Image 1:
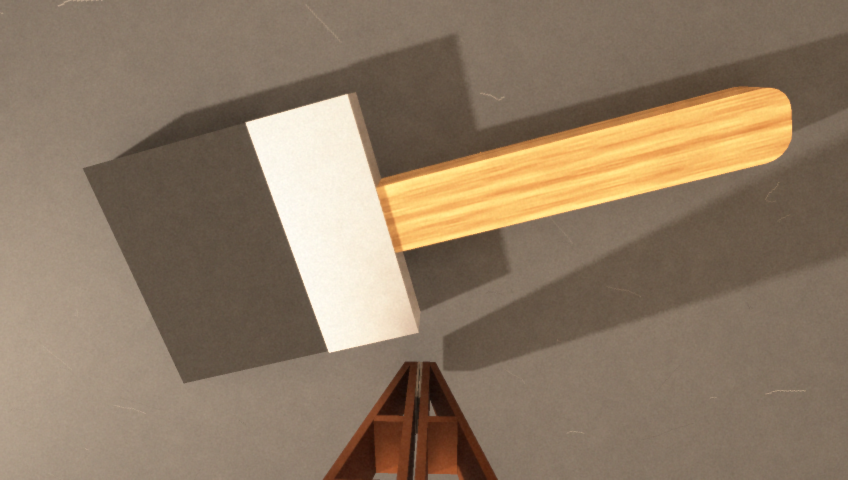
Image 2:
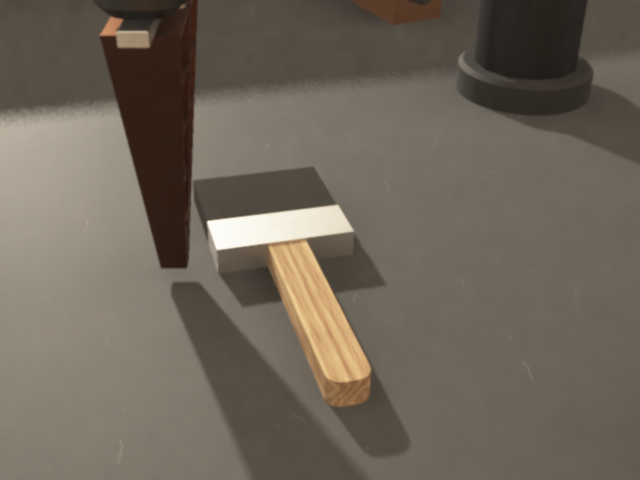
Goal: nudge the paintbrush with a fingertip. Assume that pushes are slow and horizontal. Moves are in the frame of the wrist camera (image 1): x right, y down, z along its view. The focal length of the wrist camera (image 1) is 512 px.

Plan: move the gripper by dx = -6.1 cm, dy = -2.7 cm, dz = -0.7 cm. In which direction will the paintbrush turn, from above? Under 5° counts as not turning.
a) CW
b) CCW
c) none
a

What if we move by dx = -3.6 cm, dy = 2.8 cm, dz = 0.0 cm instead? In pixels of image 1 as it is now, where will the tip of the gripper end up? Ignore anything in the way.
(299, 470)
